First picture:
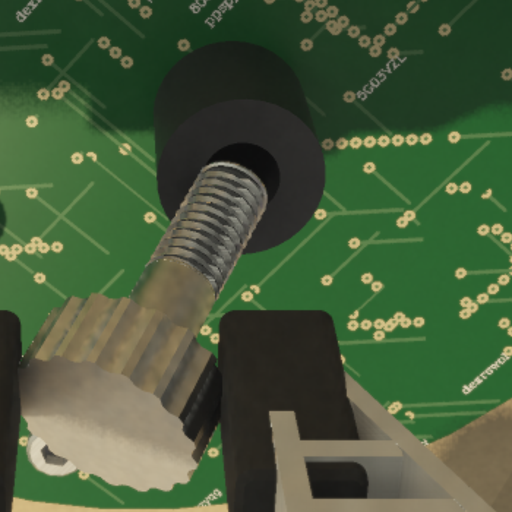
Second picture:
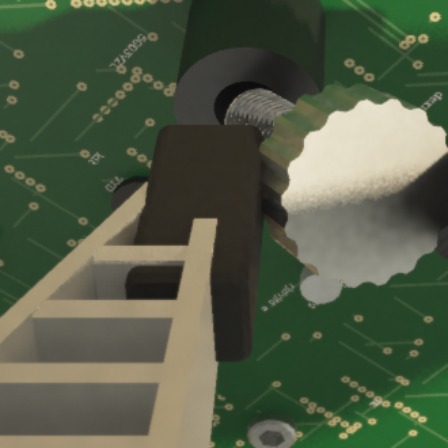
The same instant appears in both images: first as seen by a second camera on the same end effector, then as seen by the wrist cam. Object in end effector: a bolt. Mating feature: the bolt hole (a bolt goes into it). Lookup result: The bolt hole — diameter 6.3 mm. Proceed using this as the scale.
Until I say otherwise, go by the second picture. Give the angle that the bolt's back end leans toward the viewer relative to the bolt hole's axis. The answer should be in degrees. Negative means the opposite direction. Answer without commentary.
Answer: 26
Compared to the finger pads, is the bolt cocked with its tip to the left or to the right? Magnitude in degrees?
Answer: left, 24°
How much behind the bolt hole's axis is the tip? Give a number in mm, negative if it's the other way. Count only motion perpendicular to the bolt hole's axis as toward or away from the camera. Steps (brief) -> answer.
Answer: The second picture: tip at (254, 120), bolt hole at (248, 109)
The first picture: tip at (234, 187), bolt hole at (241, 178)
Let g be the gap along the axis, d the offset away from the second picture's camera, and s the offset to the right in the second picture
s ≈ 0.6 mm
In the second picture it looks 0.9 mm out along the axis: 0.6 g + 0.8 d = 0.9
In the first picture it looks 0.6 mm out along the axis: 0.41 g - 0.87 d - 0.29 s = 0.6
Solving: g = 1.6 mm, d = -0.1 mm
=> -0.1
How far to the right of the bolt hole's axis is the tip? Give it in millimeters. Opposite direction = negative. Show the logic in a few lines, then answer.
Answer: Tip at (254, 120), bolt hole at (248, 109)
Gap along the axis ≈ 1.6 mm
Pushed straight in, it lands at (255, 109)
Its miss has a component of 7.2 px to the right
Scale that way ≈ 11.1 px/mm
Offset = 7.2 / 11.1 = 0.6 mm
=> 0.6
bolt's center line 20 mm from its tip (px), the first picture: (130, 374)
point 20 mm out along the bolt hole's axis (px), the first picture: (262, 296)
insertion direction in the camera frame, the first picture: [0.00, -0.47, 0.88]
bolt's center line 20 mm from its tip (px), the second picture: (345, 177)
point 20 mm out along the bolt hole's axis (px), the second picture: (232, 261)
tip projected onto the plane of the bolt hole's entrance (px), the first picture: (232, 179)
